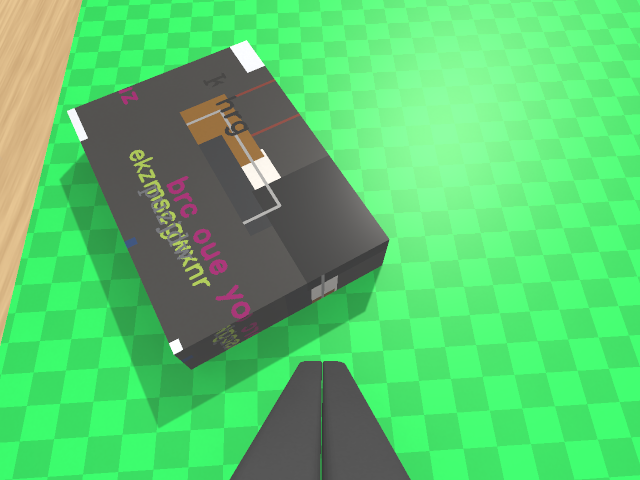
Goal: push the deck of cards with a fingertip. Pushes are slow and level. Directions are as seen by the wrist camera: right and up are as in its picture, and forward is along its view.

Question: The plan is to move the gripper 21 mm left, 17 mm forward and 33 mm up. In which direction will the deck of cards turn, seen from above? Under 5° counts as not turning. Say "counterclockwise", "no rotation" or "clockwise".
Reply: no rotation

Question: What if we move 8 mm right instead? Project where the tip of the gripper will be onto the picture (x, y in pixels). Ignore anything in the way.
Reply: [352, 366]
